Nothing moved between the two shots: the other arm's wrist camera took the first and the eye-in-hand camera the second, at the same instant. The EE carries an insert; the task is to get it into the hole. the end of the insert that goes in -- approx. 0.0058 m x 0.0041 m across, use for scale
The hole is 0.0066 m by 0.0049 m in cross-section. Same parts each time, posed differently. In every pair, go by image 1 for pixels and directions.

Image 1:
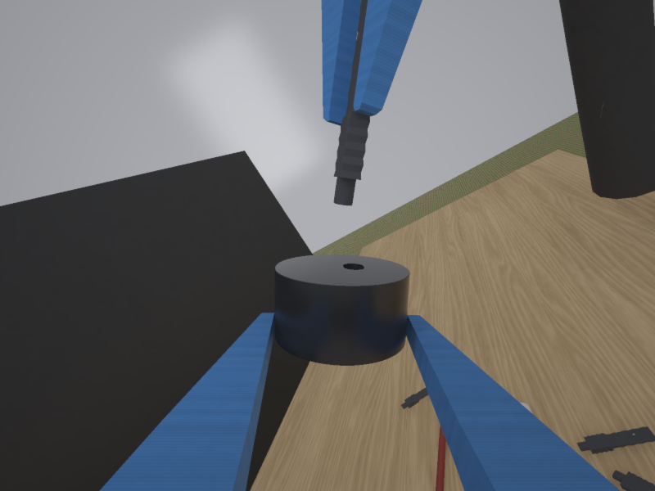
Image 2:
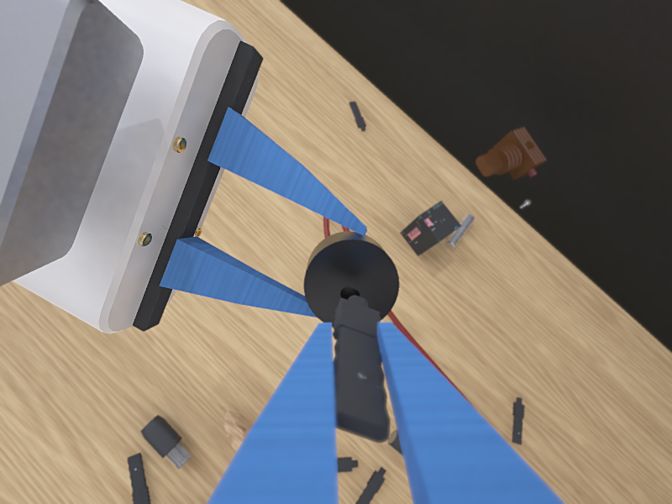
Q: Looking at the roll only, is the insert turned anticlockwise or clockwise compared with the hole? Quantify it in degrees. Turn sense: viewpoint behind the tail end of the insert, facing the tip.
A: 5 deg anticlockwise

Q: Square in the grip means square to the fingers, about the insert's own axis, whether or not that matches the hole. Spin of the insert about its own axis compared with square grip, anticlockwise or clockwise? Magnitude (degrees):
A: 20 deg clockwise

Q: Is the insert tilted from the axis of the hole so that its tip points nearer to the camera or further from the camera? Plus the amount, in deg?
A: 2 deg further
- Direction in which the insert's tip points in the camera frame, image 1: [-0.13, 0.97, 0.19]

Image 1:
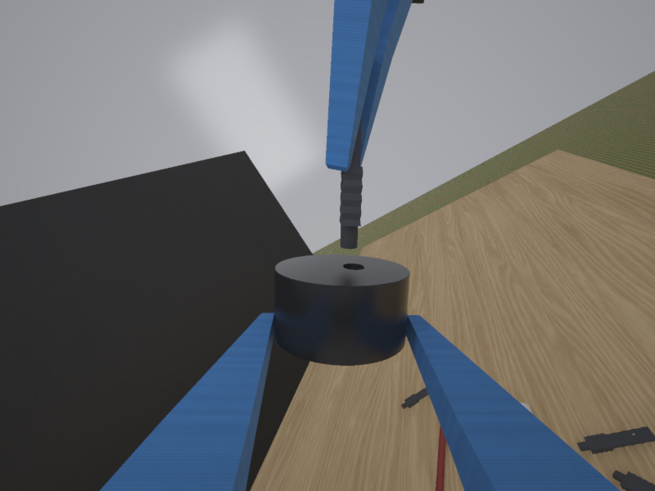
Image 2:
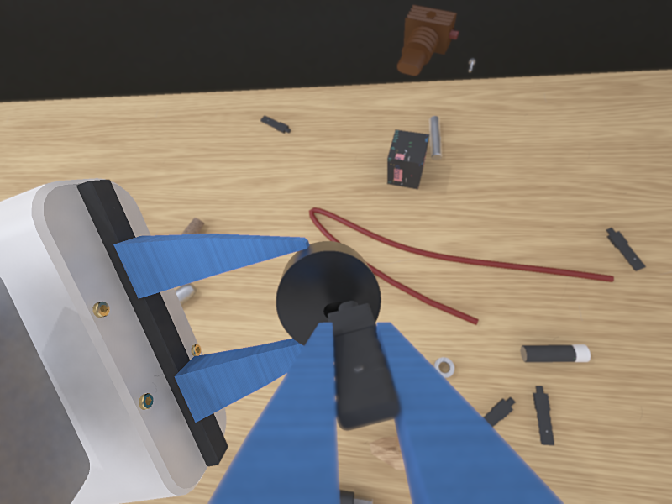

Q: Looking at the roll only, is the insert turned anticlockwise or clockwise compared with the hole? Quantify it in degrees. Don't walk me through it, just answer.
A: 2 deg clockwise

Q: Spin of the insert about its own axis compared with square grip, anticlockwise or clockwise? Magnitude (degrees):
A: 15 deg anticlockwise

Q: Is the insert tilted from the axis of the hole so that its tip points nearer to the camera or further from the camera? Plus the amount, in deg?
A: 2 deg further
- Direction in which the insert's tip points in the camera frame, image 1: [-0.02, 0.98, 0.19]

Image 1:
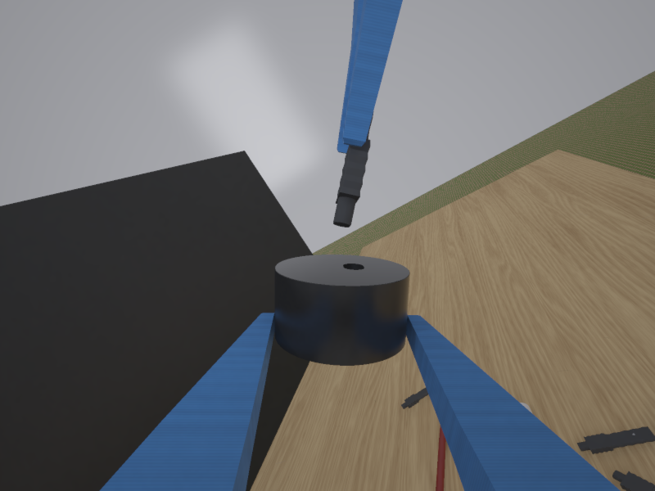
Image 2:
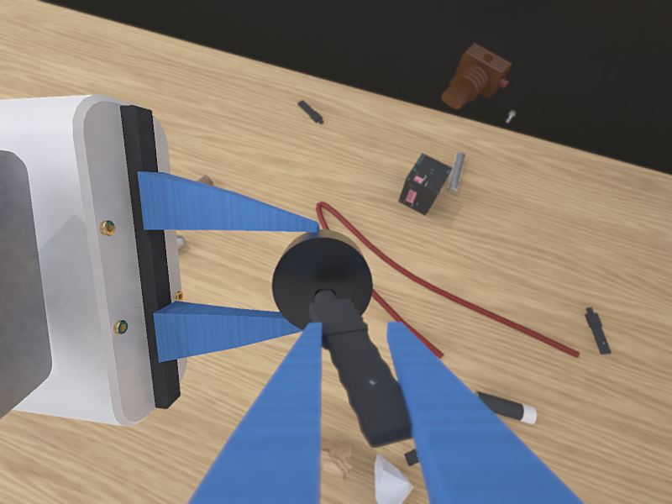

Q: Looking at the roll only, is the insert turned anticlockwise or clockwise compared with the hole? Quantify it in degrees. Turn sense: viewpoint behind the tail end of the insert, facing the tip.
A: 0 deg

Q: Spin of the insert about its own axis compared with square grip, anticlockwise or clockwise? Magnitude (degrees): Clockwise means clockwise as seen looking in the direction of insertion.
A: 2 deg clockwise

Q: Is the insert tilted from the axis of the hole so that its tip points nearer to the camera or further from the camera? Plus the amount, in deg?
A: 16 deg nearer
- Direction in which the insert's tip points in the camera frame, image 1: [-0.21, 0.97, -0.12]

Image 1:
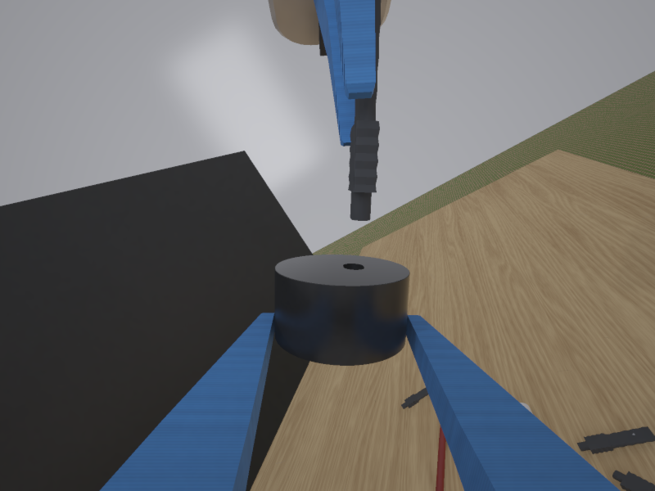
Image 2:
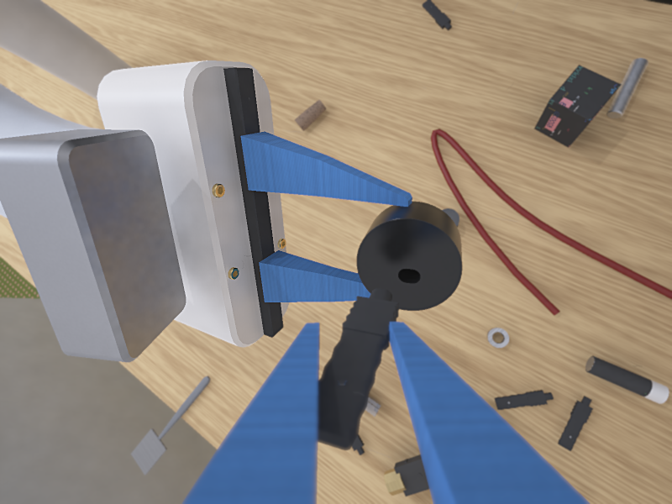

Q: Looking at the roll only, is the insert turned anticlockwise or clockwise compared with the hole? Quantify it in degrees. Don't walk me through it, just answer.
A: 0 deg

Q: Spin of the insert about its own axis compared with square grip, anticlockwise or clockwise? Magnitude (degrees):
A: 2 deg anticlockwise

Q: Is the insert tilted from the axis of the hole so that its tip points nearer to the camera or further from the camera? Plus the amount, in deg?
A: 2 deg further
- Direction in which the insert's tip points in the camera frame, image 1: [-0.02, 0.98, 0.19]
